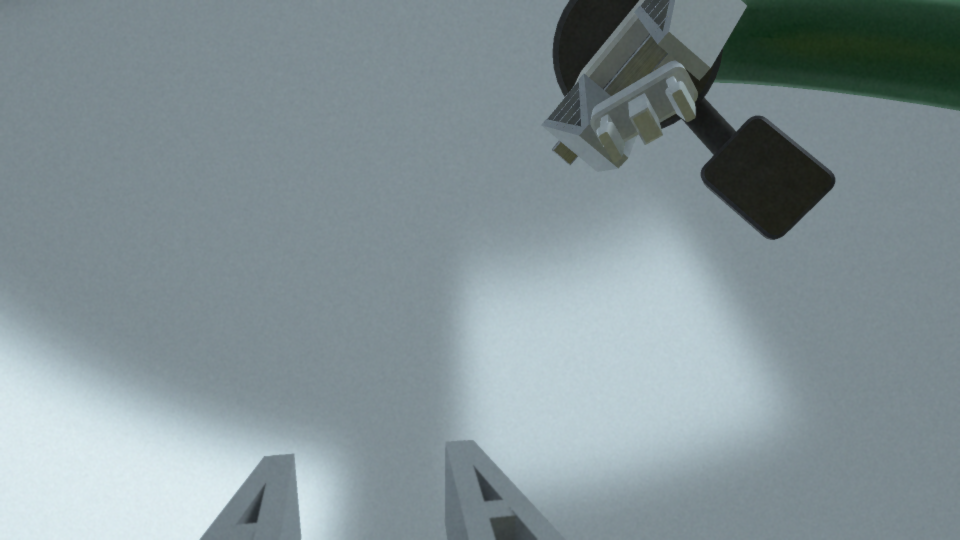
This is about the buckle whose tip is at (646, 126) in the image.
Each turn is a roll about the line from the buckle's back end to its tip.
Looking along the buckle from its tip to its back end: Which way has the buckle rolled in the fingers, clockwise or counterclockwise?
Clockwise
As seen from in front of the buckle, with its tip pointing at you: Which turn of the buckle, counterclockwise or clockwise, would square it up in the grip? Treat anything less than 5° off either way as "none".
Counterclockwise
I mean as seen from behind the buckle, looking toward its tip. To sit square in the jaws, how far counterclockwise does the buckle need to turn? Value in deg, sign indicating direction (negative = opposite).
-19
